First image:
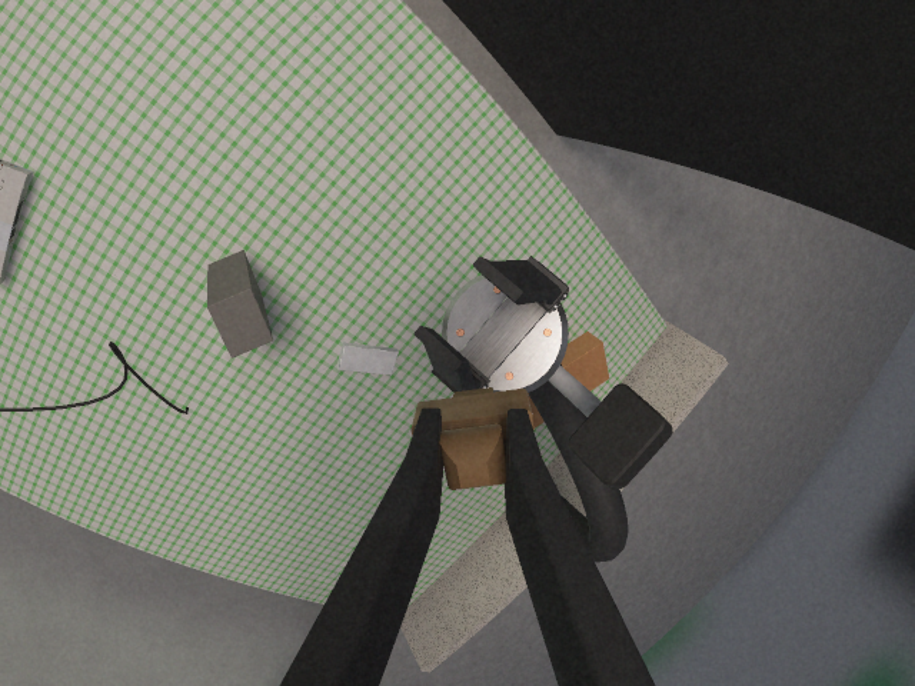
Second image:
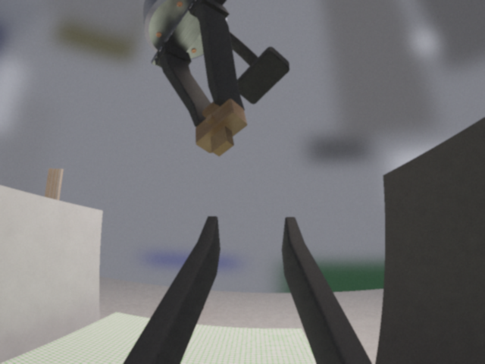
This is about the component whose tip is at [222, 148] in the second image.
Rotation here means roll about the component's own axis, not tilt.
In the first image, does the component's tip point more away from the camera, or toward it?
away

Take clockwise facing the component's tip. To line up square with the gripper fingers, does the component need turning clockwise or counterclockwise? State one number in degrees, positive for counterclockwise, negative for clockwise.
9

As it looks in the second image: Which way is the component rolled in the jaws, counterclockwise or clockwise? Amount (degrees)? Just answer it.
9 deg clockwise
